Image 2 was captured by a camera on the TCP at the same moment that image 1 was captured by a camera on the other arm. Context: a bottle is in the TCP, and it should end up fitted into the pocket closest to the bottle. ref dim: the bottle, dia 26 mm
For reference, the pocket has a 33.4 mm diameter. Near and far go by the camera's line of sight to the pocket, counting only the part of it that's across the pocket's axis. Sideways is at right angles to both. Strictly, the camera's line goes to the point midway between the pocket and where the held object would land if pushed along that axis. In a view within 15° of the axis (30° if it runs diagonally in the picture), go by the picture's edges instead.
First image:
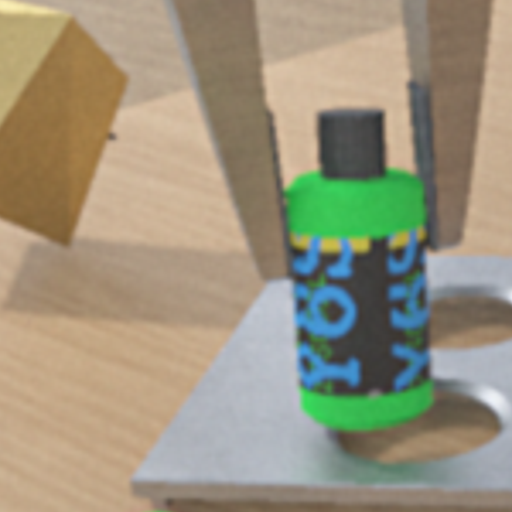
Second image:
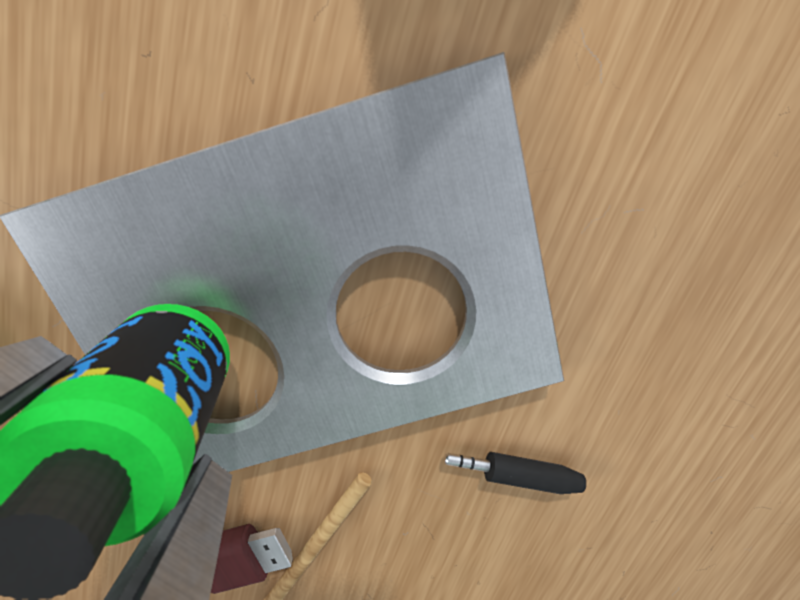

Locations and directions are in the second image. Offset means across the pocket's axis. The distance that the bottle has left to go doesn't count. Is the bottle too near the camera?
Yes

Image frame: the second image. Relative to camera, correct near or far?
Far

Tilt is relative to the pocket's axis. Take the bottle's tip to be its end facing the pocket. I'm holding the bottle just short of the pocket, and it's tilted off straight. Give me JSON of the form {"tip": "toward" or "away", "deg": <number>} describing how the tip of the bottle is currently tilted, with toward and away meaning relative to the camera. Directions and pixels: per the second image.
{"tip": "away", "deg": 8}

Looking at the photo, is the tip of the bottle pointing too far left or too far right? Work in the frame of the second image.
It's pointing too far left.

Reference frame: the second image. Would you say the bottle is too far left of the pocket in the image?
Yes

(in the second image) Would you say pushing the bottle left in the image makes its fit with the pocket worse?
Yes

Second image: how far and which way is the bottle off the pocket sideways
9.9 mm left
